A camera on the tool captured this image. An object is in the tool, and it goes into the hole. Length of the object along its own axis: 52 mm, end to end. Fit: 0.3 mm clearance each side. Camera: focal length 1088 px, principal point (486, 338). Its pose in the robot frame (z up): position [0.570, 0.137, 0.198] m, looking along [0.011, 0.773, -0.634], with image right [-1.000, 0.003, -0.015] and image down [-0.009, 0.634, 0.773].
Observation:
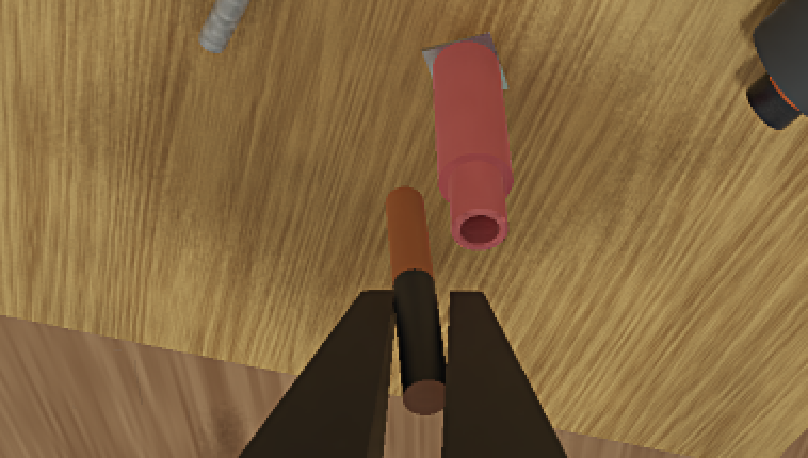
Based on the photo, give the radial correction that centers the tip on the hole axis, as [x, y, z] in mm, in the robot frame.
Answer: [-13.7, 10.1, -0.8]
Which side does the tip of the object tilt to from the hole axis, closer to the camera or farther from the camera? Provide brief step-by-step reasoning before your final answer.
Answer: If it were straight, the object would be seen about 42° from end-on
It's seen about 33° from end-on
Its back end leans 42 - 33 = 9° closer to the camera, so its tip points farther from the camera
Final answer: farther
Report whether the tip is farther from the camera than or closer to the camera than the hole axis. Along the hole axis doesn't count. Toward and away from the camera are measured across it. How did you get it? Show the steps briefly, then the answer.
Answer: Tip at (404, 203), hole at (480, 231)
Gap along the axis ≈ 2.2 mm
Pushed straight in, it lands at (404, 194)
Its miss has a component of 40.3 px closer to the camera
Scale that way ≈ 3.97 px/mm
Offset = 40.3 / 3.97 = 10.2 mm
Final answer: closer
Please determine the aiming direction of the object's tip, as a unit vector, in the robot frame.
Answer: [0.13, 0.18, -0.97]
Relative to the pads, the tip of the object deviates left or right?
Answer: left
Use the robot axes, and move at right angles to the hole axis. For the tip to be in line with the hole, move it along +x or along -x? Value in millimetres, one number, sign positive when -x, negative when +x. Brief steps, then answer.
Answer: Move right ≈ 13.7 mm, along [-1.00, -0.01, -0.08]
Move farther from the camera ≈ 10.1 mm, along [-0.01, 1.00, 0.02]
x: 13.7 × -1.0 + 10.1 × -0.01 = -13.8 mm
Final answer: 13.8
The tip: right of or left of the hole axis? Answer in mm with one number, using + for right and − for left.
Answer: -13.7
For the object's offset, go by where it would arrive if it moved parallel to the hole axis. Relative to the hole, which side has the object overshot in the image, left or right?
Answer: Left
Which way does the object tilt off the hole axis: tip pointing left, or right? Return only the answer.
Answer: left
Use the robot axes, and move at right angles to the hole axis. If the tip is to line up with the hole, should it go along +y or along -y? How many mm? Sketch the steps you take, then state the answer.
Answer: Move right ≈ 13.7 mm, along [-1.00, -0.01, -0.08]
Move farther from the camera ≈ 10.1 mm, along [-0.01, 1.00, 0.02]
y: 13.7 × -0.01 + 10.1 × 1.0 = 10.0 mm
Final answer: 10.0 mm +y
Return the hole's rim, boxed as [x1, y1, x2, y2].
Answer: [460, 216, 499, 245]
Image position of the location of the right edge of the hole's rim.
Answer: (499, 230)
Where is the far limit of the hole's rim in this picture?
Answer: (480, 245)
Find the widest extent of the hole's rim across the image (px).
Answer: 40
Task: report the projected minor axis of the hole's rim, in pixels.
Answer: 29
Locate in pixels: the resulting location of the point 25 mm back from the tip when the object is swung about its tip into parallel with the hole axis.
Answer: (406, 304)
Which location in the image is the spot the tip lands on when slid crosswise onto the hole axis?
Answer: (480, 239)
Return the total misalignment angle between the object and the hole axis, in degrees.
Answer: 10
